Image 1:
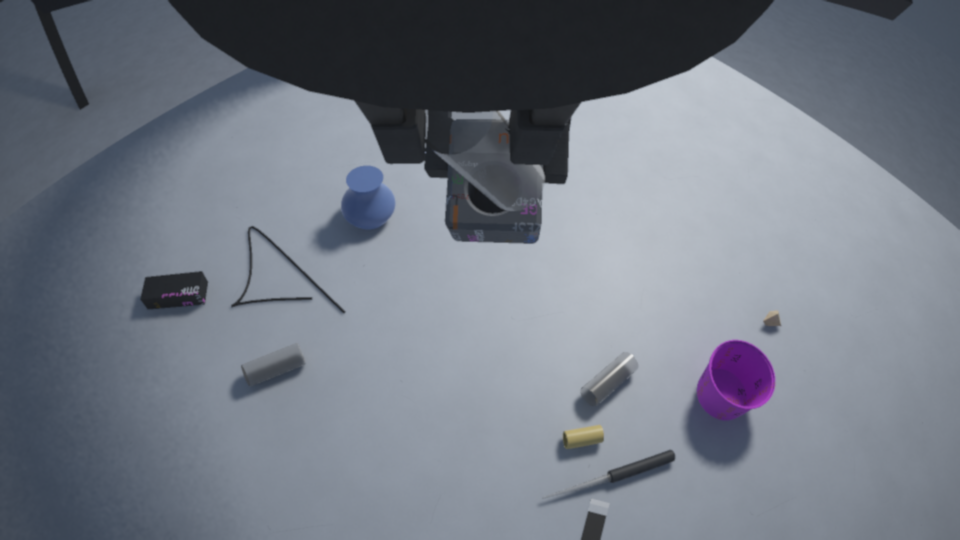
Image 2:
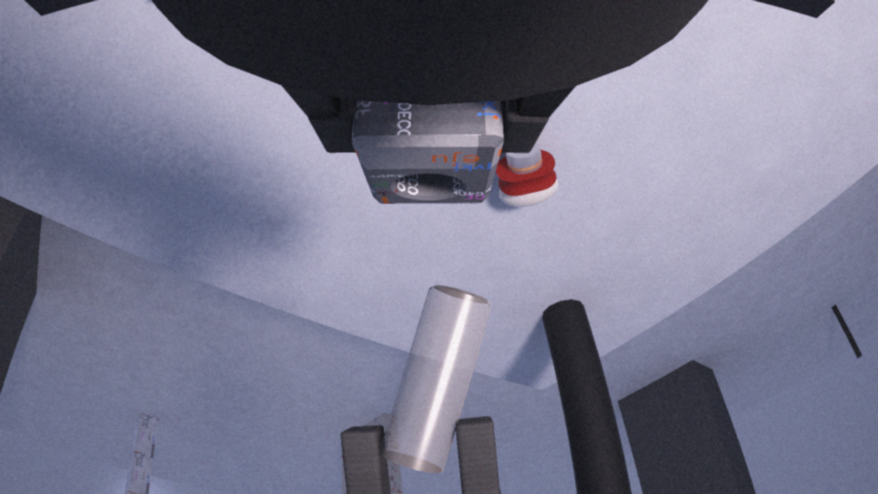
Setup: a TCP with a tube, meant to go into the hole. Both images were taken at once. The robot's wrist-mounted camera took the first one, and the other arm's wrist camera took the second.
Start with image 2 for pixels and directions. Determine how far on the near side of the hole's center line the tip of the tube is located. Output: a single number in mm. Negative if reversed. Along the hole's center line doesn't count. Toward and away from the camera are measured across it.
-8.1

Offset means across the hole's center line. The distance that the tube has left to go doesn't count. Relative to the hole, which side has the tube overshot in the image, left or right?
Right

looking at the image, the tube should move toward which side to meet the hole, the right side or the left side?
the left side

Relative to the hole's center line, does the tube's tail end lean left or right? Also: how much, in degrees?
17 degrees left

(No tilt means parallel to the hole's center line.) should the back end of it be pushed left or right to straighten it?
right
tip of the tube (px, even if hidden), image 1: (516, 183)
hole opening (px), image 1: (493, 187)
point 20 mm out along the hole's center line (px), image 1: (490, 170)
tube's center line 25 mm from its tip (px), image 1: (491, 156)
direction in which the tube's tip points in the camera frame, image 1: [0.35, 0.17, 0.92]
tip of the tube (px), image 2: (461, 294)
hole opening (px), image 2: (428, 187)
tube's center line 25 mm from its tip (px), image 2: (436, 377)
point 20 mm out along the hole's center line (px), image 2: (428, 254)
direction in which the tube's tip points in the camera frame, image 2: [0.28, -0.93, 0.23]
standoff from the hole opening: 30.1 mm
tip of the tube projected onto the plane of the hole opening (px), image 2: (459, 197)
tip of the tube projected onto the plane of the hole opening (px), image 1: (516, 208)
